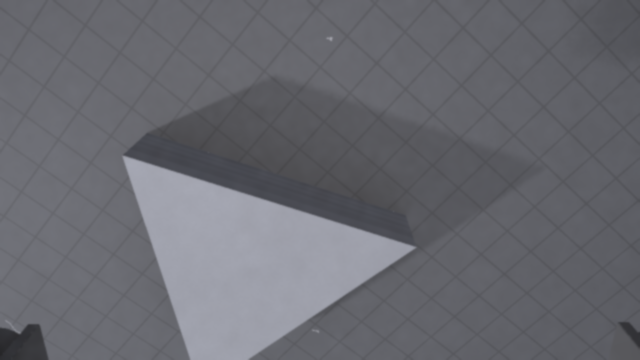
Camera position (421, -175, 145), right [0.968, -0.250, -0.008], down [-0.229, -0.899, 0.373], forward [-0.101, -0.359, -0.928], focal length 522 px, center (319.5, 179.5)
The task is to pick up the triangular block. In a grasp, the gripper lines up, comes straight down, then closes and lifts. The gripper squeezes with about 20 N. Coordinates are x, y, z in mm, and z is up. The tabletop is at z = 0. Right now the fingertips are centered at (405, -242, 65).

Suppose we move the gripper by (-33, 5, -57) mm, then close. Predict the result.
A finger hits the triangular block on the way in.

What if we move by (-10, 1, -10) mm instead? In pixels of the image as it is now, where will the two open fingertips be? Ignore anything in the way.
(28, 332) and (531, 331)

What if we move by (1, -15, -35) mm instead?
(141, 312) and (546, 311)

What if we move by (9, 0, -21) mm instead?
(132, 288) and (600, 286)

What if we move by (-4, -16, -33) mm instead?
(122, 323) and (529, 322)
